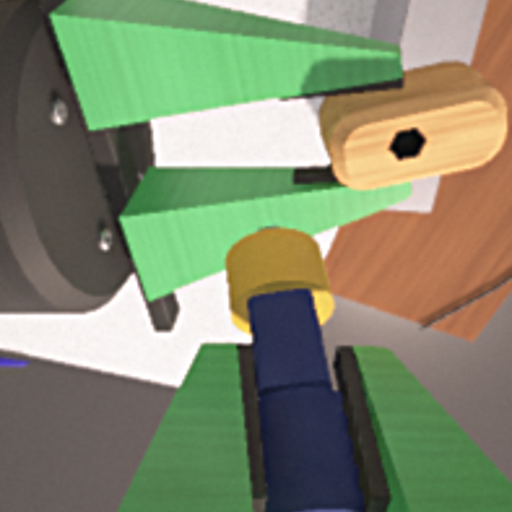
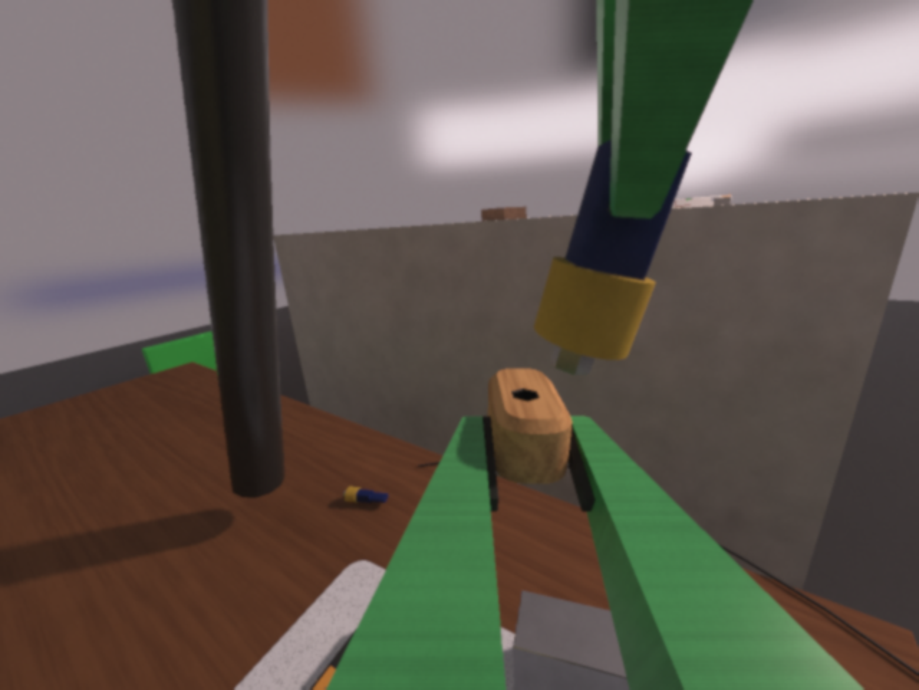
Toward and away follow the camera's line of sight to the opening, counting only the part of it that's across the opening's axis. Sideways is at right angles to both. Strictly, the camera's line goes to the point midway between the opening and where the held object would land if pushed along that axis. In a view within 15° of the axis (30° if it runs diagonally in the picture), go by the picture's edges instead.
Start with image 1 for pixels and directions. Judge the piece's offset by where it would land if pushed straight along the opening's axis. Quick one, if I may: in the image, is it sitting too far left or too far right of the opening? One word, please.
left
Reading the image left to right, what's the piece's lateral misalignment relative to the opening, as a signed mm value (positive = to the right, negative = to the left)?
-30 mm
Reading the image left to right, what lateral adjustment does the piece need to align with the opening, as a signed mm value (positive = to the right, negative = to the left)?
+30 mm
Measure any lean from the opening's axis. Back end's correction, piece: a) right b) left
a
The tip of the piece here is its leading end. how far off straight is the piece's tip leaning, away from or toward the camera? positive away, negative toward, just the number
-11°
